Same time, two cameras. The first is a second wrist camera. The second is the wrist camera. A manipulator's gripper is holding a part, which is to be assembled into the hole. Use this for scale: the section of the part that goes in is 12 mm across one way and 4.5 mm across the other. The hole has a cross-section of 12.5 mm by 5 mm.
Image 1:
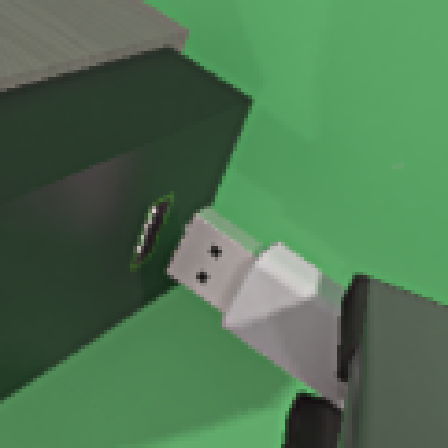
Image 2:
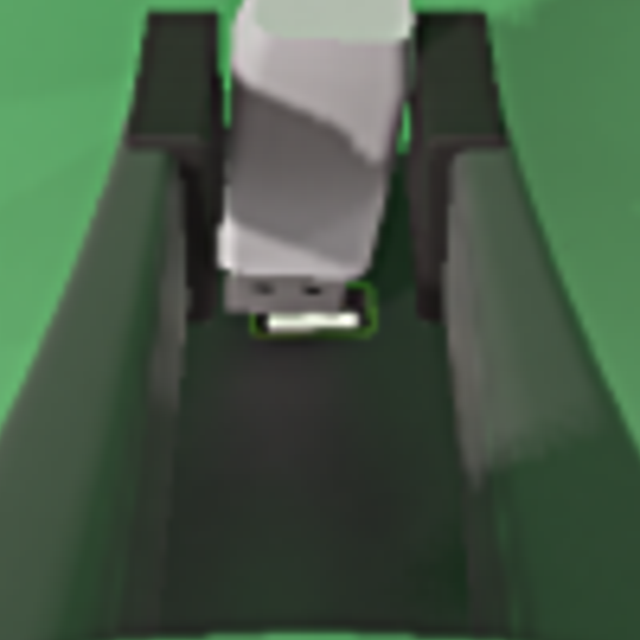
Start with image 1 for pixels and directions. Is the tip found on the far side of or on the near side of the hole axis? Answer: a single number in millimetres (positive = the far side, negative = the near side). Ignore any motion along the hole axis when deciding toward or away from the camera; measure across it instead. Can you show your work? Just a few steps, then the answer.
Image 1: tip at x=186, y=239, hole at x=151, y=232
Image 2: tip at x=283, y=295, hole at x=312, y=309
Let g be the gap along the axis, d the offset away from image 1's camera, and s the offset downward in image 1
s ≈ -2.1 mm
In image 1 it looks 5.0 mm out along the axis: 0.94 g + 0.35 d = 5.0
In image 2 it looks 1.2 mm out along the axis: 0.44 g + 0.8 d - 0.41 s = 1.2
Solving: g = 6.5 mm, d = -3.1 mm
=> -3.1
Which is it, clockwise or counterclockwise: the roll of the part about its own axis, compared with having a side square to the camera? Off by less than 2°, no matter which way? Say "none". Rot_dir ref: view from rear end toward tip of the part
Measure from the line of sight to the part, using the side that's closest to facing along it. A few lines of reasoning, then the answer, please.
Across its tip, its midline runs from x=172, y=268 to x=201, y=209
Square to the camera, that would run from x=164, y=270 to x=208, y=208
So it's rolled about 32° counterclockwise
=> Counterclockwise
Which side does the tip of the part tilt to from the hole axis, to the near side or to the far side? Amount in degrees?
3° to the near side
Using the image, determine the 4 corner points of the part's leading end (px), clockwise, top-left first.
x=193, y=213, x=208, y=205, x=179, y=263, x=165, y=272
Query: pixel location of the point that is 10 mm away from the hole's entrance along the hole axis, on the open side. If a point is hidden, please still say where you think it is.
x=202, y=265
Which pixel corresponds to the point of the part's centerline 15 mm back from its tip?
x=263, y=293
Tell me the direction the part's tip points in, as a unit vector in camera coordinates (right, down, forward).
[-0.82, -0.58, 0.04]
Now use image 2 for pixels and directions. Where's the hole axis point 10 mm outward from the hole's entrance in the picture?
x=316, y=268
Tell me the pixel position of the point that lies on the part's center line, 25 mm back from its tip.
x=304, y=173
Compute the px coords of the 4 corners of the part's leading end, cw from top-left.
x=228, y=274, x=338, y=279, x=338, y=316, x=227, y=312
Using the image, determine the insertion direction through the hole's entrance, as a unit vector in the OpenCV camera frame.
[-0.05, 0.56, 0.82]
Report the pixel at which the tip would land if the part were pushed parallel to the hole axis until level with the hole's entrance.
x=281, y=321
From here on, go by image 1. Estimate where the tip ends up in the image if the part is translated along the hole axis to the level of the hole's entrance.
x=152, y=217
